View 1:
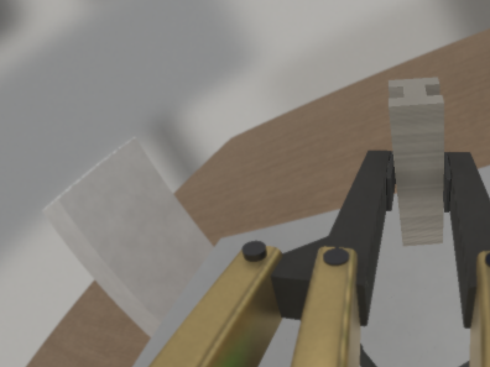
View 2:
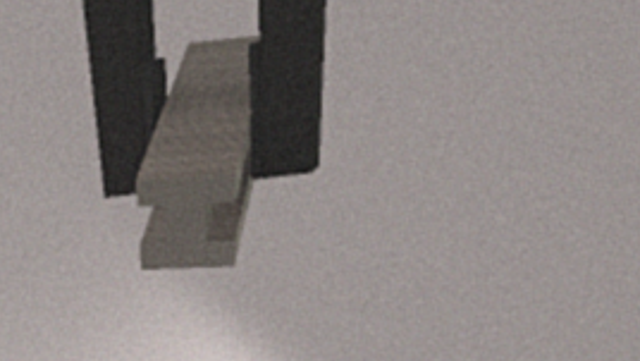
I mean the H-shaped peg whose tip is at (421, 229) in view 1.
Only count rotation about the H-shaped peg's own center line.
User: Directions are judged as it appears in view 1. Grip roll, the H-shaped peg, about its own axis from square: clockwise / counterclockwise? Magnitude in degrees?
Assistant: Counterclockwise, 5°
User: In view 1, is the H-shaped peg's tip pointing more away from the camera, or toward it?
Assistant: Away
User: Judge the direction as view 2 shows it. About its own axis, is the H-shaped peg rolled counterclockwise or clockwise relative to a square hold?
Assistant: Clockwise
